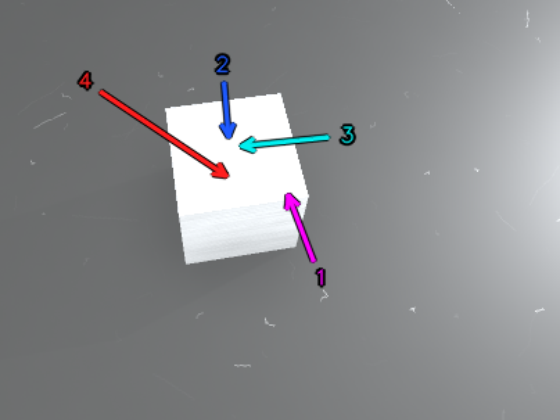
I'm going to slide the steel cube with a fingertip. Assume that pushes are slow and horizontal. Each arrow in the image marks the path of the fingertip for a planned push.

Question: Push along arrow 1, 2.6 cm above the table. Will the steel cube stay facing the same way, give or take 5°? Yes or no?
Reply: No
